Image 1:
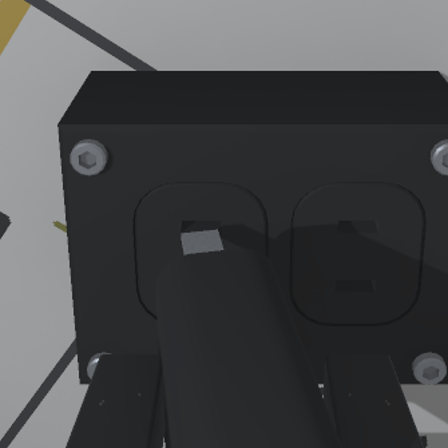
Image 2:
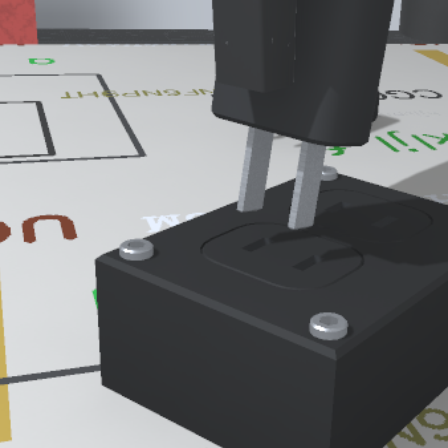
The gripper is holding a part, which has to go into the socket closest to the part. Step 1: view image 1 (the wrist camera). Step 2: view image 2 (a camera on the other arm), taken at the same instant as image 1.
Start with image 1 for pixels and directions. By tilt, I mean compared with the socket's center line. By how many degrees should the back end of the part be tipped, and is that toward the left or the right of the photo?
10.8°, toward the left.

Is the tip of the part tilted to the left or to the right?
The tip is tilted to the left.

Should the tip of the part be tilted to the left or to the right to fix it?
The tip should be tilted to the right.

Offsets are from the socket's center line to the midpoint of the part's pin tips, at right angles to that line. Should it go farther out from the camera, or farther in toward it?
Farther out from the camera, 2.6 mm.

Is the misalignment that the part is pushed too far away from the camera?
No

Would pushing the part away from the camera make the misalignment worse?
No
